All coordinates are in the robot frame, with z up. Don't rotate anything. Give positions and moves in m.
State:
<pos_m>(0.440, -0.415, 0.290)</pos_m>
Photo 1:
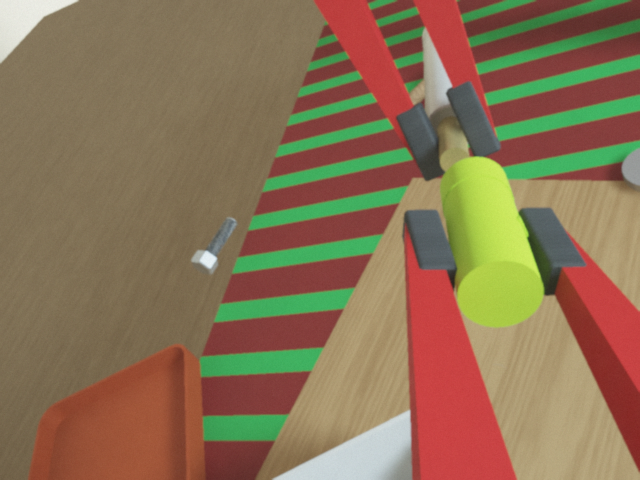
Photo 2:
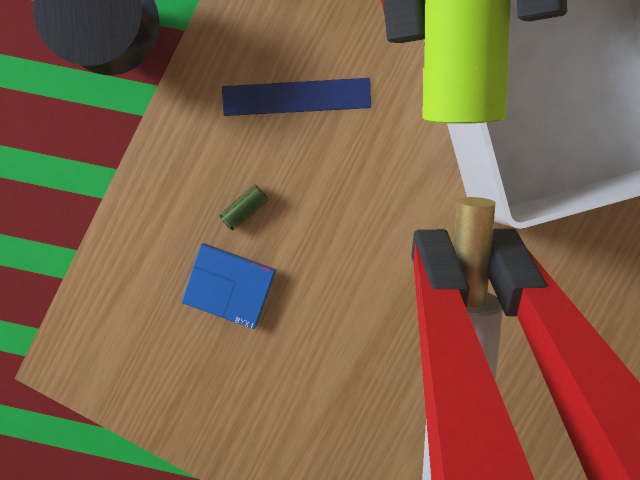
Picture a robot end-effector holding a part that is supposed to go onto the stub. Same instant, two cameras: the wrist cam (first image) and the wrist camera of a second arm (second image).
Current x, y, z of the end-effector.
(0.440, -0.415, 0.290)
